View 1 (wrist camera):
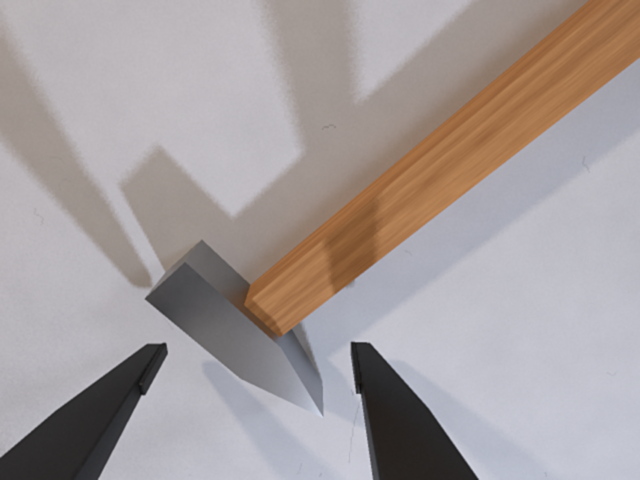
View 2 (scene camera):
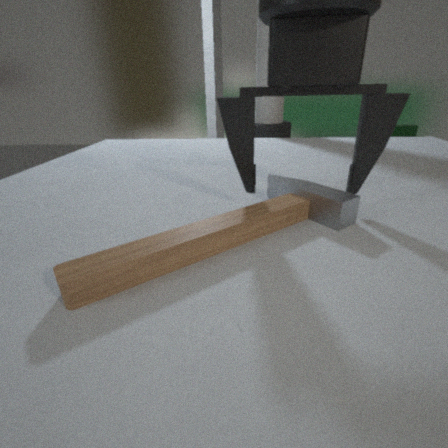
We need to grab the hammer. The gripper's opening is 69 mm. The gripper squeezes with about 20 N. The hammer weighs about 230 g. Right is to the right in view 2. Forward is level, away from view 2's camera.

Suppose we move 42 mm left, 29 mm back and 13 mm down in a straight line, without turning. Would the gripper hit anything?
Yes.
